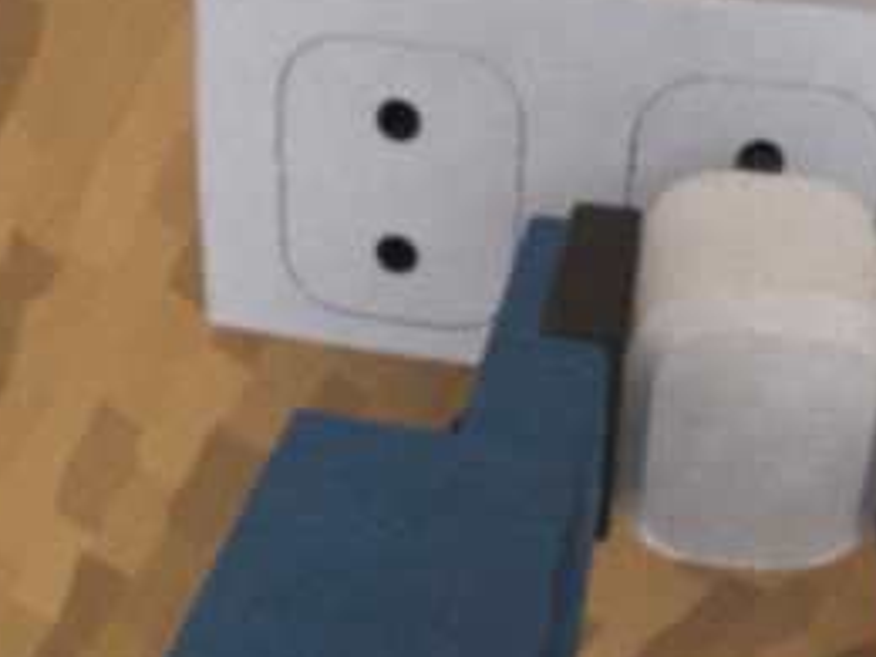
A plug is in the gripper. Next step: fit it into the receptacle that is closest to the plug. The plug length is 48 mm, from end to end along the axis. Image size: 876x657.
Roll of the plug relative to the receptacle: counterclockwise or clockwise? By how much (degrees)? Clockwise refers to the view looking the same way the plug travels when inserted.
0.0°
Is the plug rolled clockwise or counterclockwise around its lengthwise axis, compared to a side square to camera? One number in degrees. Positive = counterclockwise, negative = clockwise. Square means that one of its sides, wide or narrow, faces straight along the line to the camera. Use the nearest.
-7.9
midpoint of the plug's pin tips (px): [751, 232]
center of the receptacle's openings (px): [751, 229]
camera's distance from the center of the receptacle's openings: 16.4 cm
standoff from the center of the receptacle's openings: 0.2 mm
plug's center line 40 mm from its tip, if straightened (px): [756, 411]
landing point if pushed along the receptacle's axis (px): [751, 232]
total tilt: 0.0°
